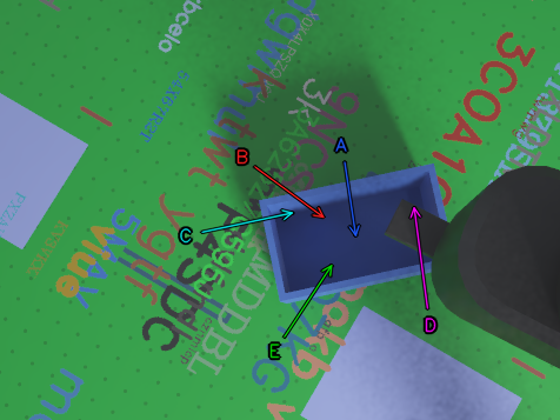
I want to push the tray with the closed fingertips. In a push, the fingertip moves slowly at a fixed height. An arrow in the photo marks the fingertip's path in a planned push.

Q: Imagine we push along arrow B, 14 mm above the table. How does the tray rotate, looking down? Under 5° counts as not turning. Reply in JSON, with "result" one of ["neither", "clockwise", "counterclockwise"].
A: {"result": "counterclockwise"}
